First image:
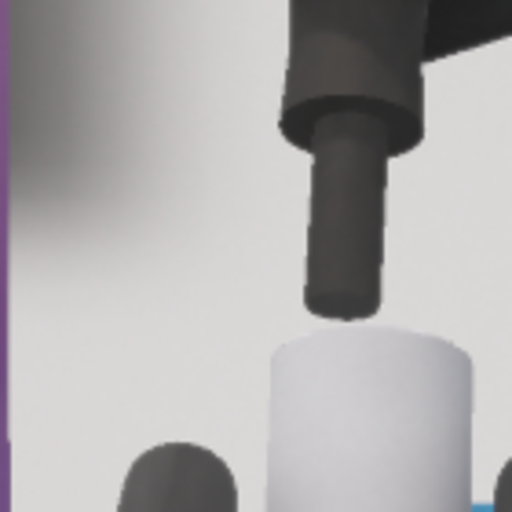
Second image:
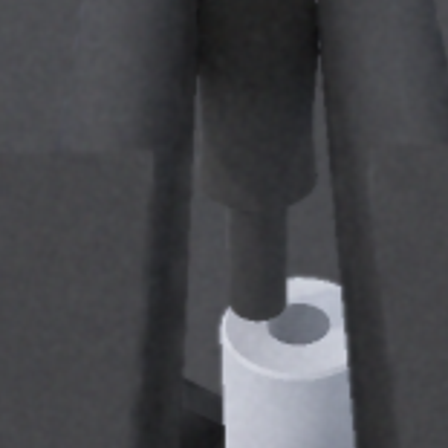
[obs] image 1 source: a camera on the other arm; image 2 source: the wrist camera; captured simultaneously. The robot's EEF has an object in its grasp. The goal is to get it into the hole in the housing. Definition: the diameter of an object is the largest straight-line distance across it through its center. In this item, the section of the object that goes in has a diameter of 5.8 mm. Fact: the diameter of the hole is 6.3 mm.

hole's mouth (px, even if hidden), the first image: (372, 359)
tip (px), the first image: (342, 307)
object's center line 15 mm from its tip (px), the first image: (351, 125)
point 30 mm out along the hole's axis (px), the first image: (380, 7)
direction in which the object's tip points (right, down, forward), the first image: [-0.05, 0.95, -0.31]
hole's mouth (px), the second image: (298, 323)
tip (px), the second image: (257, 302)
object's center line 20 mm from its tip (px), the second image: (257, 127)
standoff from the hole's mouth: 2.9 mm
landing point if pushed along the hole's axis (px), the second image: (258, 327)
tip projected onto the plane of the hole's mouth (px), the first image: (340, 343)
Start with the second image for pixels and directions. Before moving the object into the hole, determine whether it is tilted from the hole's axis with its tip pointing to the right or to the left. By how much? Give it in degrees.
1.0° left
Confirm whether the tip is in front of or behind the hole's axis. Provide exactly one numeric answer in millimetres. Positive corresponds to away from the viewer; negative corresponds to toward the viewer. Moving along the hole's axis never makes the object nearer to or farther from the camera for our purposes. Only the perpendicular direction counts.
-0.4
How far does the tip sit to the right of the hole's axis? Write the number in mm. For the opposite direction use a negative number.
-3.9
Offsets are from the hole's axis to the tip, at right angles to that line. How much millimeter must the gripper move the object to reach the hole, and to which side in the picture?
3.9 mm to the right
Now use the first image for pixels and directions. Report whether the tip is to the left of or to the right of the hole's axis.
left
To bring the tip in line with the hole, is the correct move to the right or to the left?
right
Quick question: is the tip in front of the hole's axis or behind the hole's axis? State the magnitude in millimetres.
3.2 mm in front
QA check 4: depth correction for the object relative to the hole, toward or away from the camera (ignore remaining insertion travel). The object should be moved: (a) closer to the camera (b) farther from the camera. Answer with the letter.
b
